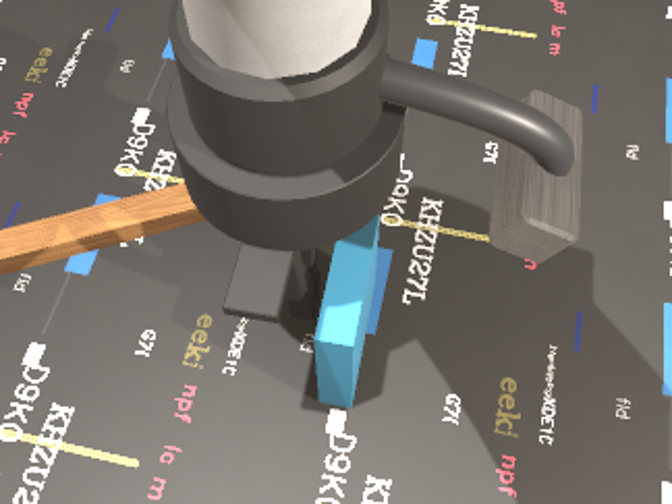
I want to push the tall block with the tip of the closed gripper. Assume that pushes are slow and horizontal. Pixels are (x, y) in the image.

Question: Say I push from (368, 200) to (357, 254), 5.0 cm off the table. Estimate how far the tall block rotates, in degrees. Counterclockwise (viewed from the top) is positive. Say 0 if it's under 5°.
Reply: 0
